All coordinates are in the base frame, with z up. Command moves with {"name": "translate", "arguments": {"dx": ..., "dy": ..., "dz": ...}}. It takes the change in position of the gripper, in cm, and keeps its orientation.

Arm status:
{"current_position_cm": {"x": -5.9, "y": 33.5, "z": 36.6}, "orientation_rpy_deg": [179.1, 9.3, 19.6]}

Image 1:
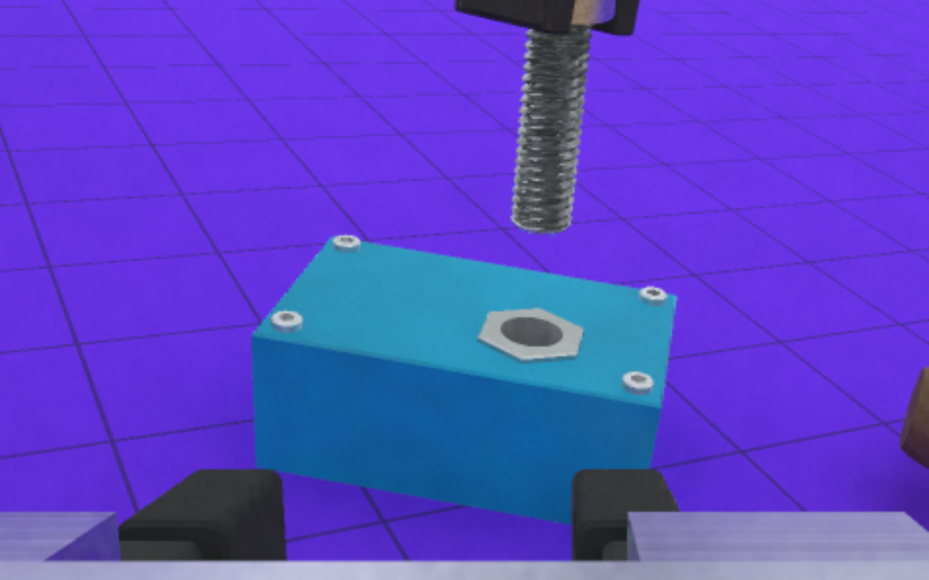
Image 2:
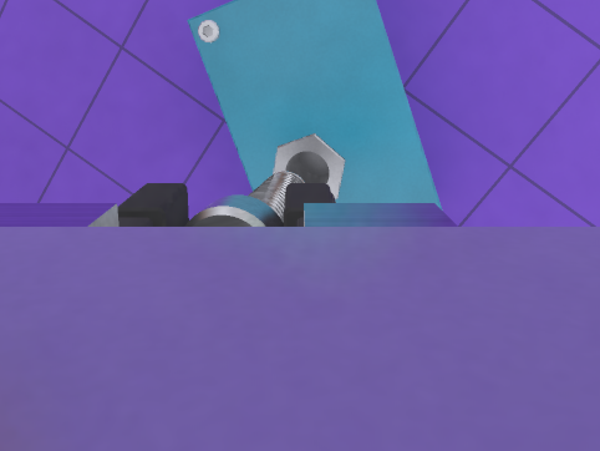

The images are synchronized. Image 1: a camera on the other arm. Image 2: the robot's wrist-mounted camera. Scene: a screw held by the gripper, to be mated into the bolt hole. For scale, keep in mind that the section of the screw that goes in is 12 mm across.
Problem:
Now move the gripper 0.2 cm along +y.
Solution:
{"name": "translate", "arguments": {"dx": 0.0, "dy": 0.2, "dz": 0.0}}
